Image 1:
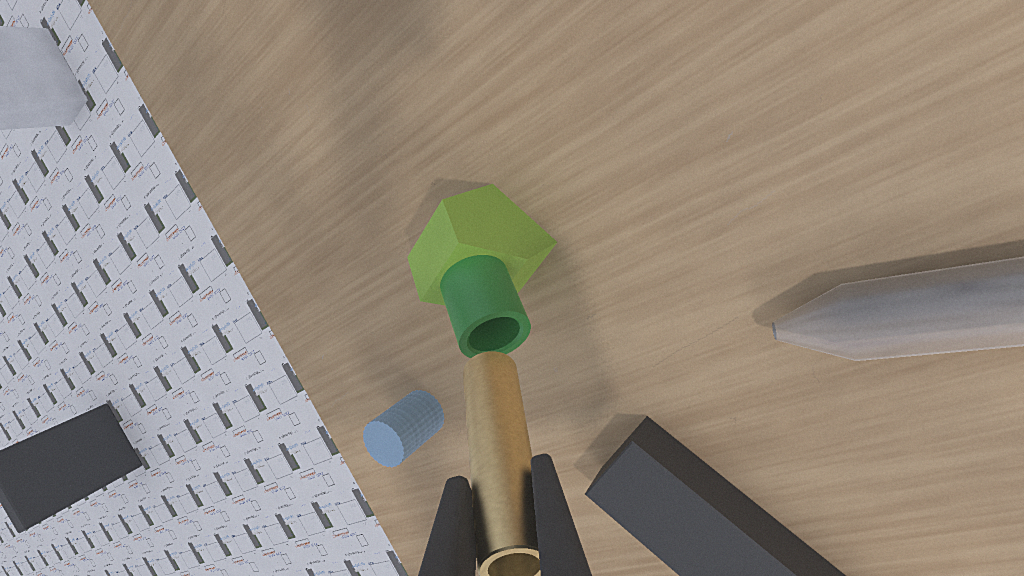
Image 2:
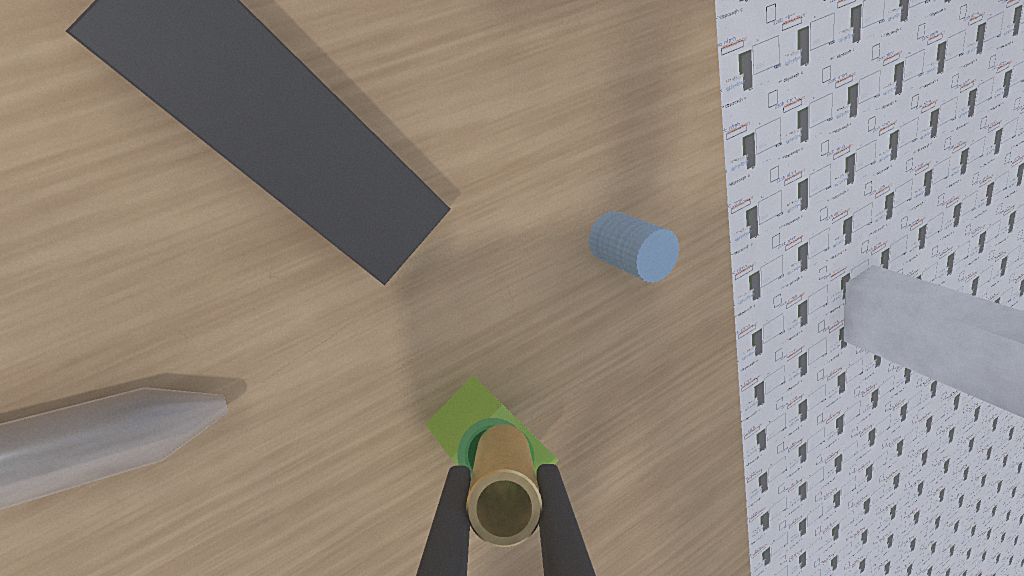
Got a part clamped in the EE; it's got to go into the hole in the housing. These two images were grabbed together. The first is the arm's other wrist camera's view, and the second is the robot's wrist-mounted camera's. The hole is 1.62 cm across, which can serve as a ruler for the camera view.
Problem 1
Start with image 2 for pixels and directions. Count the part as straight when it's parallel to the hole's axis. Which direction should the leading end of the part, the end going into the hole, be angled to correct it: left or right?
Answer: right
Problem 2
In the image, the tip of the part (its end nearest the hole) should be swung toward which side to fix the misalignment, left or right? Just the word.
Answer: right
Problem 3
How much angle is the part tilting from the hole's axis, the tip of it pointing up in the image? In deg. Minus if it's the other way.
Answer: 15
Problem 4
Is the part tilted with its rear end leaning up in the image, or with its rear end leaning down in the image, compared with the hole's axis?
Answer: down
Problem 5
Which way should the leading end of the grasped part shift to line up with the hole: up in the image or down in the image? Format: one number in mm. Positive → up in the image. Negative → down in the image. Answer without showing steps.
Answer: -0.3
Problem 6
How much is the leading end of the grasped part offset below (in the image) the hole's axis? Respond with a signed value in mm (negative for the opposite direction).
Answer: -0.3
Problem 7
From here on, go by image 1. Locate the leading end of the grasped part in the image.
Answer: (489, 371)
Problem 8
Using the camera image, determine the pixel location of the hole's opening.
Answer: (495, 336)
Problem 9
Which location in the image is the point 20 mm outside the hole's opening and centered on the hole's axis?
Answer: (515, 390)
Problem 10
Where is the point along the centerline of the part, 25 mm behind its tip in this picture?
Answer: (498, 438)
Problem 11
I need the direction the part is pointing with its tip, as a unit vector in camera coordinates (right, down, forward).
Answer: [-0.11, -0.58, 0.81]
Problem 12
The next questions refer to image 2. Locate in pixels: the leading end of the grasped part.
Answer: (503, 450)
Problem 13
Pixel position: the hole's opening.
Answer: (492, 453)
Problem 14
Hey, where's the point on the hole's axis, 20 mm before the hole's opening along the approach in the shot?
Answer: (481, 449)
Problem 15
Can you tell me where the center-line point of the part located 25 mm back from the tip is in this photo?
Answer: (503, 469)
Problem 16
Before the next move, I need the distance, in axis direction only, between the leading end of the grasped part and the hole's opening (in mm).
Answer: 10.8 mm
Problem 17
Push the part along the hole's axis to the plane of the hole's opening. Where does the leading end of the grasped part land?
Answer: (508, 452)
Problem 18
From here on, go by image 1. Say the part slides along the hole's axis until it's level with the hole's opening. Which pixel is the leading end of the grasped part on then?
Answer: (479, 343)
